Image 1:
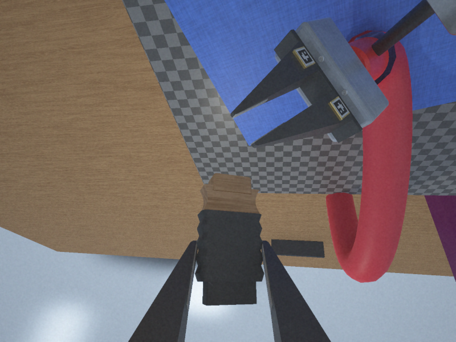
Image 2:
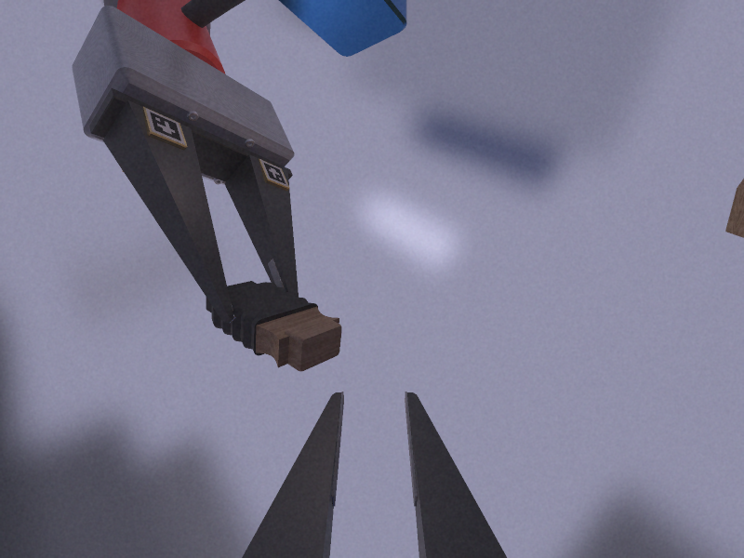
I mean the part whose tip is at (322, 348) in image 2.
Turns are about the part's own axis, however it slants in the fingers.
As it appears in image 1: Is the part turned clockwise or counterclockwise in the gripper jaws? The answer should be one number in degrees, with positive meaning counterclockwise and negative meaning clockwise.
-18
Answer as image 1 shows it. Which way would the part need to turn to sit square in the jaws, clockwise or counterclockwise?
Counterclockwise
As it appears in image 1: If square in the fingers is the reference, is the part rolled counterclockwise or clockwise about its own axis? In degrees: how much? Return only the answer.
Clockwise, 18°
